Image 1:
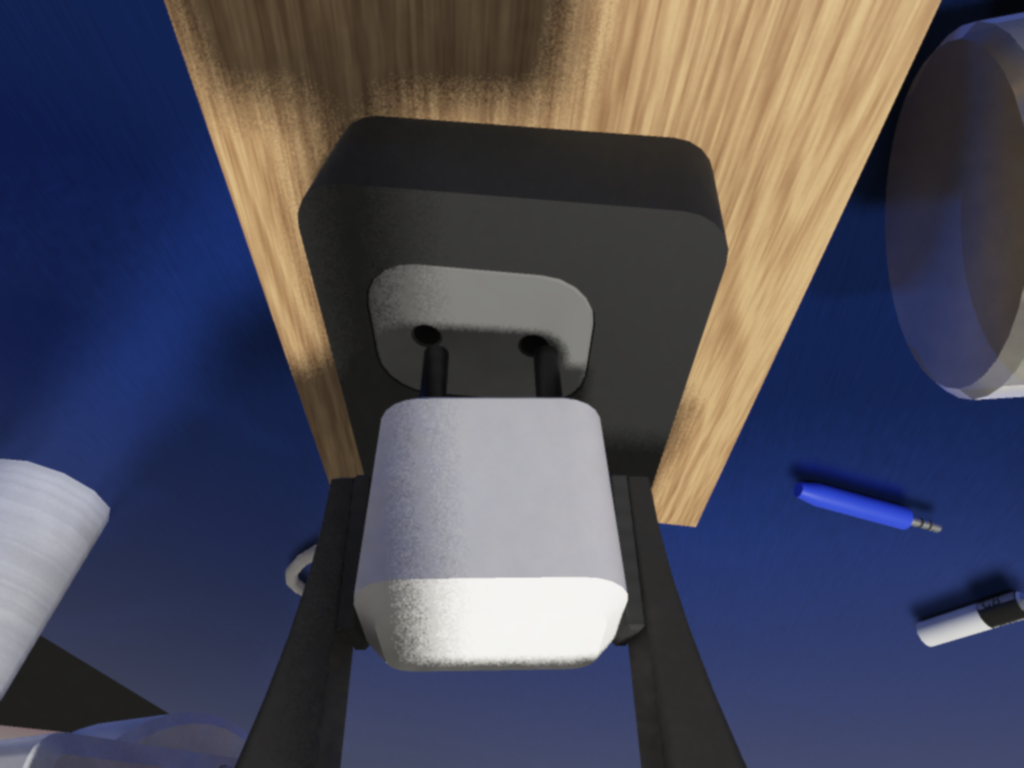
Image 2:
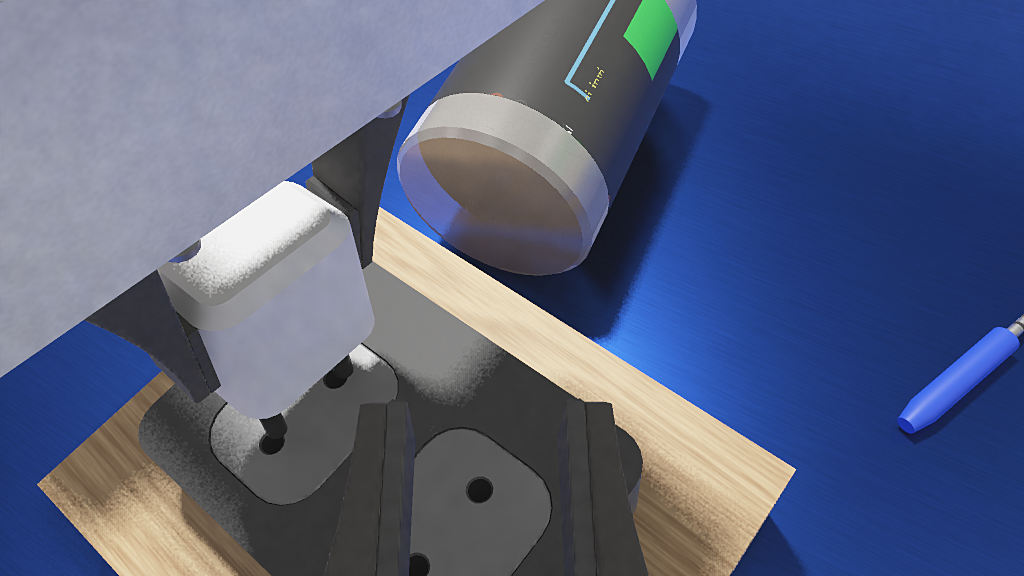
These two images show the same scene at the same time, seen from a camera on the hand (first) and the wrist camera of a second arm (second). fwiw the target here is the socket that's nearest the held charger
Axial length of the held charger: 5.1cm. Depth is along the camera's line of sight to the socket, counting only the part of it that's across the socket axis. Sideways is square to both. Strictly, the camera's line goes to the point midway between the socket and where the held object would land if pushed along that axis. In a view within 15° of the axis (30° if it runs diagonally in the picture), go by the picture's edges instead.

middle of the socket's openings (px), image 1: (479, 341)
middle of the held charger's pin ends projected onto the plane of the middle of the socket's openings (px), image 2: (314, 403)

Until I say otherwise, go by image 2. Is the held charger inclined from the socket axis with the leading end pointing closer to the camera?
yes
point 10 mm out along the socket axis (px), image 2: (289, 389)
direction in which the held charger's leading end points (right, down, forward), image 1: [-0.02, -0.72, 0.69]

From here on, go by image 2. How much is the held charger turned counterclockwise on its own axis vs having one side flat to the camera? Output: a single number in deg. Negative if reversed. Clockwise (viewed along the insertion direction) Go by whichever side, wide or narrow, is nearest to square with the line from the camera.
23.4
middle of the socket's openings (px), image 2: (304, 409)
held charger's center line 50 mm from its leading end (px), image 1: (491, 638)
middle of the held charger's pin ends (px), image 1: (491, 352)
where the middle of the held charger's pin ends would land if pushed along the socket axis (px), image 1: (492, 345)
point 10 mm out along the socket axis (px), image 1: (471, 383)
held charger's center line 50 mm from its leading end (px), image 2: (246, 241)
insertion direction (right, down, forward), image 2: [0.09, 0.54, 0.83]
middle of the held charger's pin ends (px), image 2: (311, 400)
